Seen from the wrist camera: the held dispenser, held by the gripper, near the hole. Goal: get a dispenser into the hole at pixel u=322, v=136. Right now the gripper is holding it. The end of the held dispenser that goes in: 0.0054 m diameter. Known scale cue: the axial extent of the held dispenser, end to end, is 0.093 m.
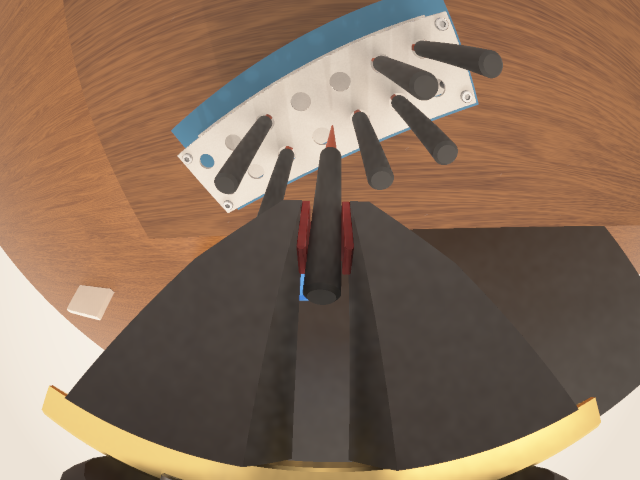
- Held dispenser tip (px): (332, 126)
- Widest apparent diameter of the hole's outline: 19 px
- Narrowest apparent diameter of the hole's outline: 18 px
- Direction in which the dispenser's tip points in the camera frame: [0.06, -0.72, 0.69]
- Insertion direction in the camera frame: [0.03, -0.69, 0.72]
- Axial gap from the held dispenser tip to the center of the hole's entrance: 4.7 mm
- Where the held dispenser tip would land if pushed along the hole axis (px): (332, 123)
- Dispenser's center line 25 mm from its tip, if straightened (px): (333, 145)
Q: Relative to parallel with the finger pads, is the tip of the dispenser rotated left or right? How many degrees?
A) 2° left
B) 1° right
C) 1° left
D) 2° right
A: D
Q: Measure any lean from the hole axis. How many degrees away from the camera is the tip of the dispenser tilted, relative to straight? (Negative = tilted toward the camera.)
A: -3°
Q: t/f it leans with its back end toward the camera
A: false
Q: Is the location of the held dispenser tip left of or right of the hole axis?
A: Right
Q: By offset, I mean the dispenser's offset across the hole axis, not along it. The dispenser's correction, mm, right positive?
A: -5.1 mm
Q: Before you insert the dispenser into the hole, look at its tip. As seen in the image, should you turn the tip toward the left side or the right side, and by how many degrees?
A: The left side, 2 degrees
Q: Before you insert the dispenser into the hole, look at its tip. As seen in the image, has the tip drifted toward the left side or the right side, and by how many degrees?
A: The right side, 2 degrees
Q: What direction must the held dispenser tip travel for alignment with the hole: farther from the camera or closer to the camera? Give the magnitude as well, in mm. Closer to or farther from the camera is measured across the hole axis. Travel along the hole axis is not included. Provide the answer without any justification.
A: 7.4 mm farther
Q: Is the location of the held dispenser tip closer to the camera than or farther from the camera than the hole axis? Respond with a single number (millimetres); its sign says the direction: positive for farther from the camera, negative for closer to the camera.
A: -7.4
